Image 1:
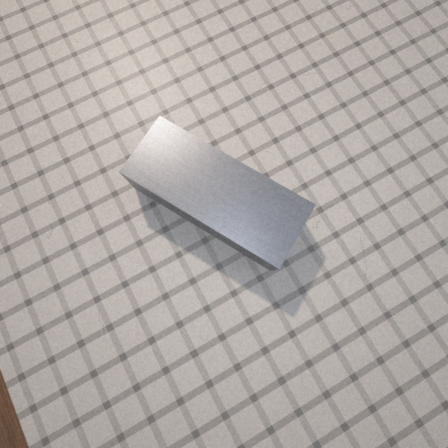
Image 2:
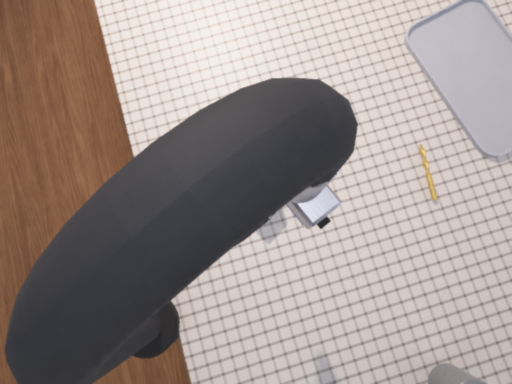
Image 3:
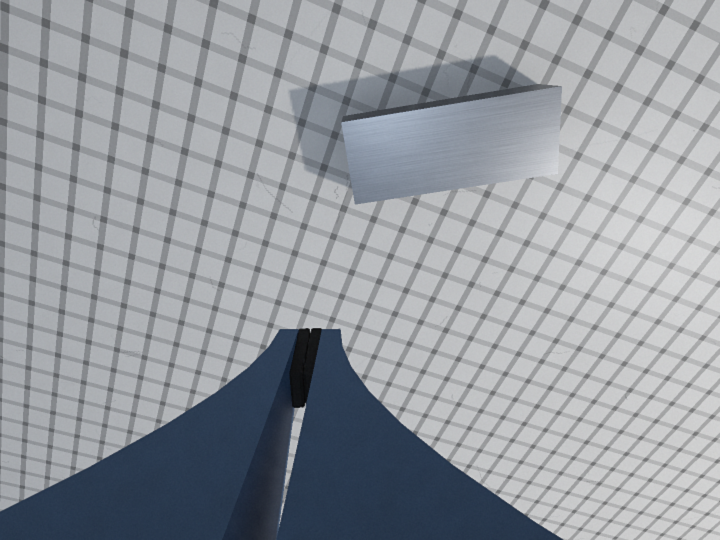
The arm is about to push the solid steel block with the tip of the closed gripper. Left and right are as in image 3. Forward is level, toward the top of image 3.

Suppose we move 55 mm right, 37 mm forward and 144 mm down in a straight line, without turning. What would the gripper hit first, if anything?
The solid steel block
